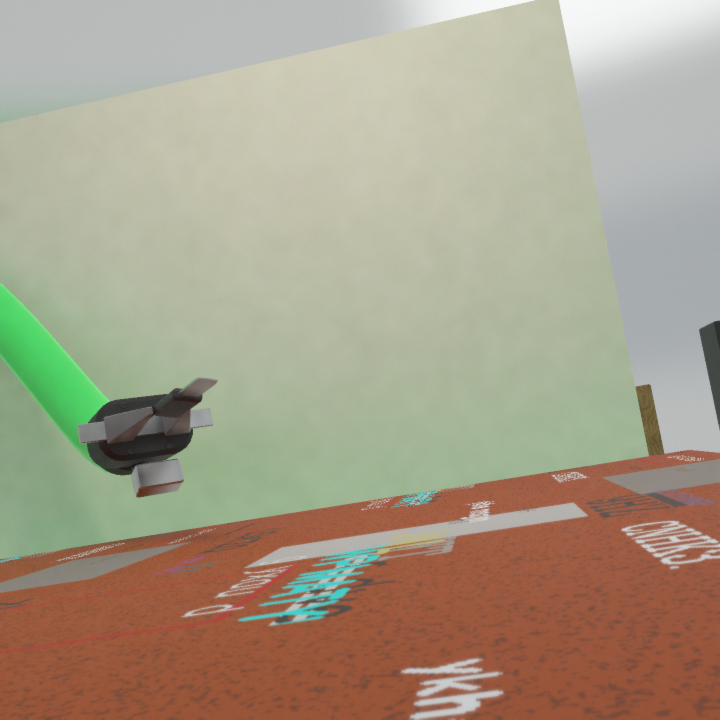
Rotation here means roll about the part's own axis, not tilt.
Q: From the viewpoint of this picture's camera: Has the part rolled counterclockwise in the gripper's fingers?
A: no
